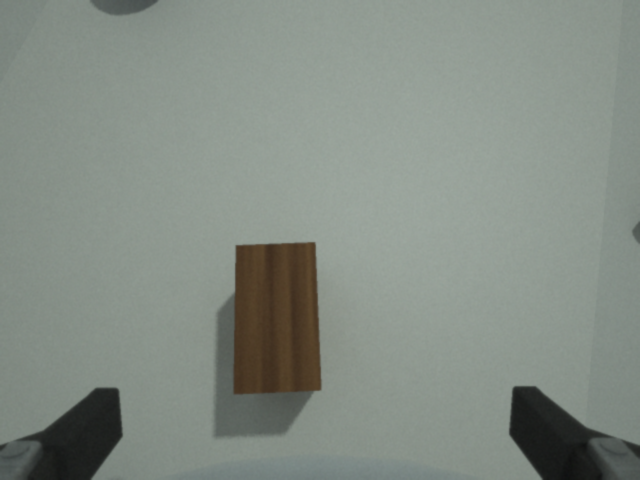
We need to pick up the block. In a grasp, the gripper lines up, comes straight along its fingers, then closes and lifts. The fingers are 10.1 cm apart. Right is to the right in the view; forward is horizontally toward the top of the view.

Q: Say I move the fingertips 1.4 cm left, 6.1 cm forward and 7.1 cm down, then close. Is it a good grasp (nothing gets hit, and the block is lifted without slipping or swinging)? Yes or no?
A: Yes

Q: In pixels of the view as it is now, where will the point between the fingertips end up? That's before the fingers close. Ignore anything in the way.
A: [286, 252]

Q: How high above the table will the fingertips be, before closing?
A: 2.3 cm
